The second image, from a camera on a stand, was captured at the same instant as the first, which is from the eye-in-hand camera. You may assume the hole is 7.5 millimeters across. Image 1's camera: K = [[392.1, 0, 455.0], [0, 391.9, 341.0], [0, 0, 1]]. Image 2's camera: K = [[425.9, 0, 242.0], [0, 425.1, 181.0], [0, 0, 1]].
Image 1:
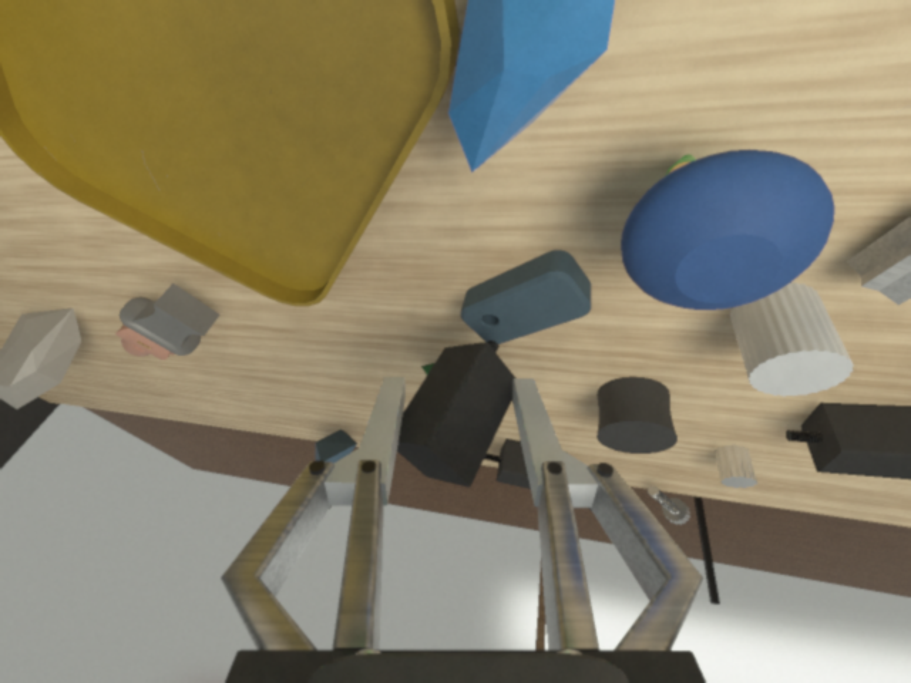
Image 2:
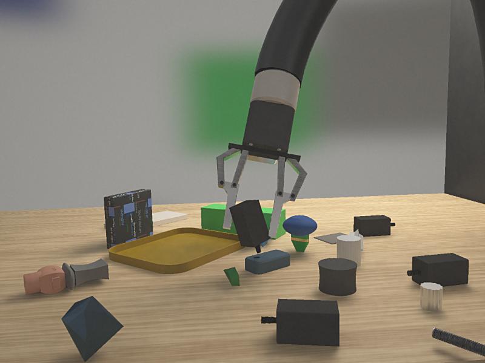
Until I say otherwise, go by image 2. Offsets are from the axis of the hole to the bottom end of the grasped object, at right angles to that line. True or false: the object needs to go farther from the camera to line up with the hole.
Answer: True

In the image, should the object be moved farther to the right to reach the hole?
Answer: No

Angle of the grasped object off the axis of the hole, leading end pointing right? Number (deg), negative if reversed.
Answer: 16

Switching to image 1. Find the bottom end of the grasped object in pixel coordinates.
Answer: (493, 344)

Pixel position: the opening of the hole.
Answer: (490, 321)

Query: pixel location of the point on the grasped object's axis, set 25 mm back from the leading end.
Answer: (468, 388)

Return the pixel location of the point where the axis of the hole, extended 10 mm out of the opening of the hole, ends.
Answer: (486, 338)

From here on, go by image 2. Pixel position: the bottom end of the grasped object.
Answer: (259, 252)

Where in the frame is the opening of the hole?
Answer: (256, 257)

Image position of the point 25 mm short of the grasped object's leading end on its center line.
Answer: (252, 232)

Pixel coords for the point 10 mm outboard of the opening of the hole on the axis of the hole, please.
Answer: (256, 249)

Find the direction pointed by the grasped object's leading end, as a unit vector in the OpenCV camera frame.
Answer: [0.30, 0.95, 0.13]

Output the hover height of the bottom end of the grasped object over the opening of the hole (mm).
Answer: 8

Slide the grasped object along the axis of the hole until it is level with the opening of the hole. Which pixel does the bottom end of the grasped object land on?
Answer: (259, 258)

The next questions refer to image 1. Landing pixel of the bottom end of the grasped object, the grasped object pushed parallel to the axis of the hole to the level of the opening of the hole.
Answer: (495, 330)

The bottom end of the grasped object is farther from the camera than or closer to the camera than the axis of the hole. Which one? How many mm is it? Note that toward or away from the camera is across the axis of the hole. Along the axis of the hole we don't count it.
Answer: 6 mm farther
